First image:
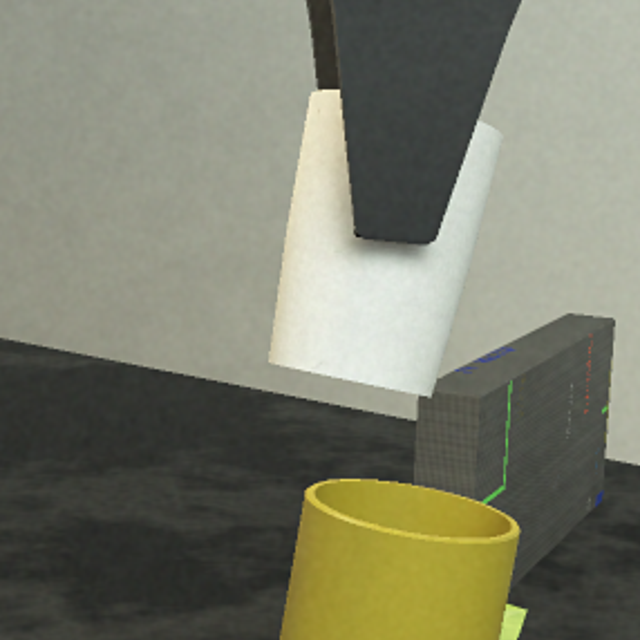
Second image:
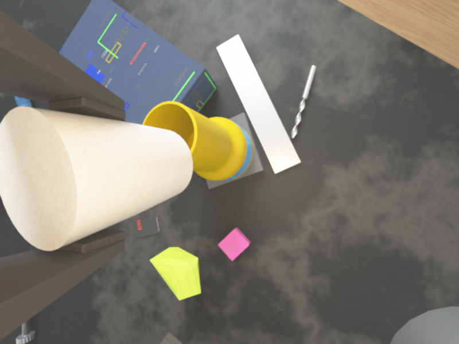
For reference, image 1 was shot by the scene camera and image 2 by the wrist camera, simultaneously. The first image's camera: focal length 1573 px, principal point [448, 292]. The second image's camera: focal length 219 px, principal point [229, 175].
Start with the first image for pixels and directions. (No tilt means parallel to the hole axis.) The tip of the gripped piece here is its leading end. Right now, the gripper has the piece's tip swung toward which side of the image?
Left
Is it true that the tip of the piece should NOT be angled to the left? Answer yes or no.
yes
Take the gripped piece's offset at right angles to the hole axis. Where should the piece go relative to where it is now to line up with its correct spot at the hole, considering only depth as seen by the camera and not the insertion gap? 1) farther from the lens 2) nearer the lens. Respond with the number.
2
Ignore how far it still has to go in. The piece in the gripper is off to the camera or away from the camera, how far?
Away from the camera, 13.6 mm.
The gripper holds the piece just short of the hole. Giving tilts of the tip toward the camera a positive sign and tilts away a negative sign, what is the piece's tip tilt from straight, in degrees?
+8.6°
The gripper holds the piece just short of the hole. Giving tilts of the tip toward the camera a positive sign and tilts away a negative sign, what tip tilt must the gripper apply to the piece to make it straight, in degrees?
-8.6°
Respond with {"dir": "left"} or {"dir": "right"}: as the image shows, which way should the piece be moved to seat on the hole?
{"dir": "right"}
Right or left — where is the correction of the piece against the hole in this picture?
Right
